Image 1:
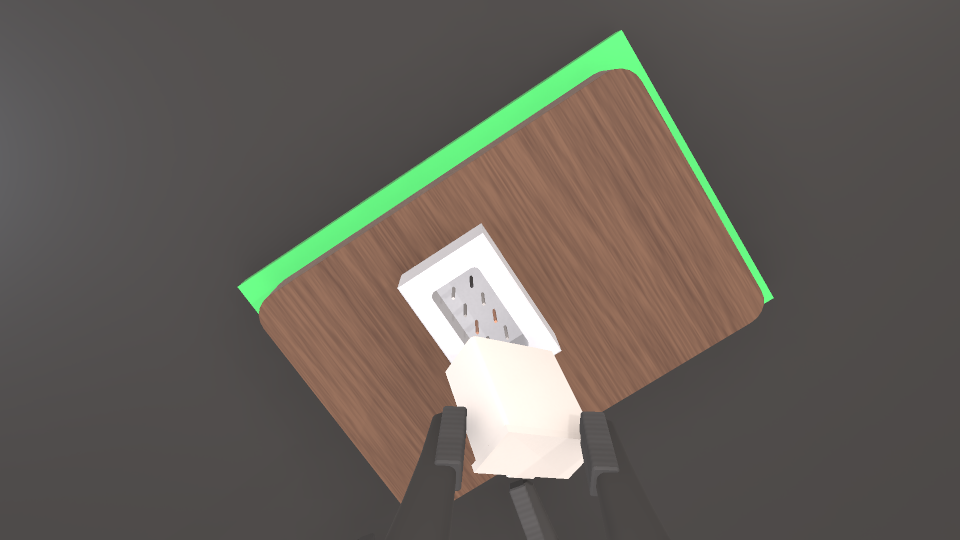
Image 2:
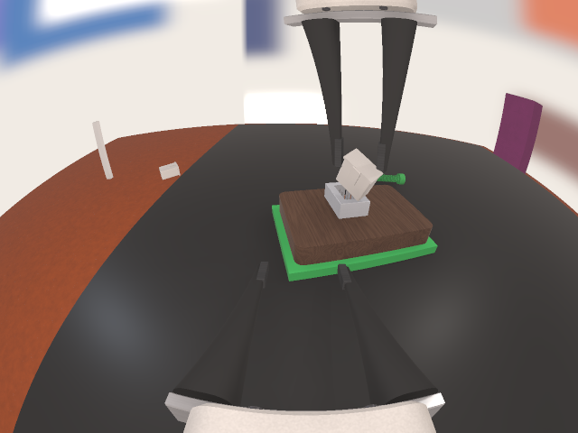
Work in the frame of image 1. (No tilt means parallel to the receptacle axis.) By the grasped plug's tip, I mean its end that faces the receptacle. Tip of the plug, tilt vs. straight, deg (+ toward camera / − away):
30°
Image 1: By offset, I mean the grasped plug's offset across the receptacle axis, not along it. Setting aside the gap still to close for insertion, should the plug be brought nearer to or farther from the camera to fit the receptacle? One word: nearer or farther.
nearer
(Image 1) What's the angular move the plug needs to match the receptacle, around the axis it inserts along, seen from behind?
30 degrees clockwise
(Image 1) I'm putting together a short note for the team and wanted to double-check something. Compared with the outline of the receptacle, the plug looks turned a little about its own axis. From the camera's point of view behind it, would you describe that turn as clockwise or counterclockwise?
Counterclockwise
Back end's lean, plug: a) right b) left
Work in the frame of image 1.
a
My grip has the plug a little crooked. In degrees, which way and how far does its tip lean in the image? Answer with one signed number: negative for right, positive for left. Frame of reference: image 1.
12°
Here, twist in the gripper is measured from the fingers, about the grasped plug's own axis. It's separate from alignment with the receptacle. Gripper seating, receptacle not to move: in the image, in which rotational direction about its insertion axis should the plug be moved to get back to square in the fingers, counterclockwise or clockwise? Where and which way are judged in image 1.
Counterclockwise
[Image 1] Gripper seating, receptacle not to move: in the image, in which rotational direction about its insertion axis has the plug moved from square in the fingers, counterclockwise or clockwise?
Clockwise
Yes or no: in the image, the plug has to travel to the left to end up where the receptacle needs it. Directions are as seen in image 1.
Yes
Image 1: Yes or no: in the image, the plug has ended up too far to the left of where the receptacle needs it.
No
